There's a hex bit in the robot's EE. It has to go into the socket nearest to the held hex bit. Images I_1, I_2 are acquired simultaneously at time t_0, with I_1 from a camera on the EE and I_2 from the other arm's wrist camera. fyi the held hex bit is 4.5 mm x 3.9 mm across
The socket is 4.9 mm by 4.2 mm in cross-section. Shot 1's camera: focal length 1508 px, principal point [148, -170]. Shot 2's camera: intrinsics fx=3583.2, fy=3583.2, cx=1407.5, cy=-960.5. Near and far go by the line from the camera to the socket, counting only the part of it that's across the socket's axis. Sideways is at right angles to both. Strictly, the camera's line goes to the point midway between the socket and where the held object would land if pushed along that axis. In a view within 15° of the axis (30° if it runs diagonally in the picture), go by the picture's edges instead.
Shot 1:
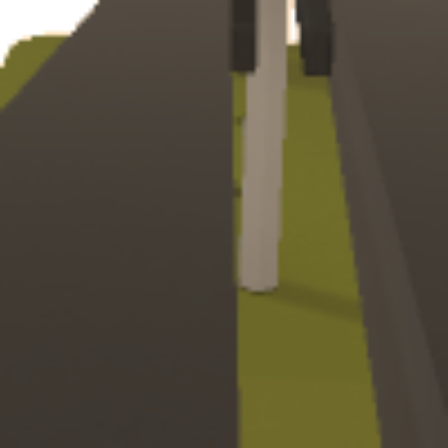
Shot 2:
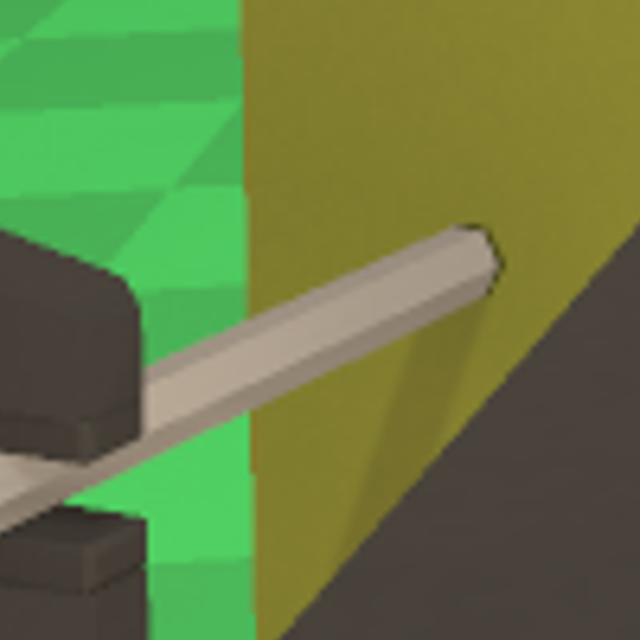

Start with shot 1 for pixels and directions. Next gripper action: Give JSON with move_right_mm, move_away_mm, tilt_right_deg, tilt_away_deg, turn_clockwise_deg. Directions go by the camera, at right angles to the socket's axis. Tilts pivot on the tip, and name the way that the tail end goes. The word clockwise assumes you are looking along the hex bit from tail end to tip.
{"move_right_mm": 0.0, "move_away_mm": 0.0, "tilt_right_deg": 0, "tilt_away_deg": 0, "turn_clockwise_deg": 0}
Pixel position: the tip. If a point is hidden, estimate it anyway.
[257, 282]
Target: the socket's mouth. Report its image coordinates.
[257, 283]
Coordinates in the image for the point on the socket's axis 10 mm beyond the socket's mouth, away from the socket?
[261, 196]
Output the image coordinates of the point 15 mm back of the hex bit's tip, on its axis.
[263, 150]
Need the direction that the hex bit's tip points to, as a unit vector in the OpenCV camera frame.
[-0.02, 0.97, 0.22]
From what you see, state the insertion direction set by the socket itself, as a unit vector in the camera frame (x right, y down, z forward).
[-0.02, 0.97, 0.22]
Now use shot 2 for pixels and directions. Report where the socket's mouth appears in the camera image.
[472, 260]
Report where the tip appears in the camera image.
[470, 260]
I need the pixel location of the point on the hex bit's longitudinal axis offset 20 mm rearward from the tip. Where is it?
[234, 371]
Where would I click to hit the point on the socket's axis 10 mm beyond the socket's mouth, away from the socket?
[360, 313]
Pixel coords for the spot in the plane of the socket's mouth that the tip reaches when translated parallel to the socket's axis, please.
[472, 259]
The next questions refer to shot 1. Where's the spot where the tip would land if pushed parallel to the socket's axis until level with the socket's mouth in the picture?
[257, 284]
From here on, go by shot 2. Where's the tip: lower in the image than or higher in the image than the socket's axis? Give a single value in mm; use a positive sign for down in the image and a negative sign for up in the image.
0.0
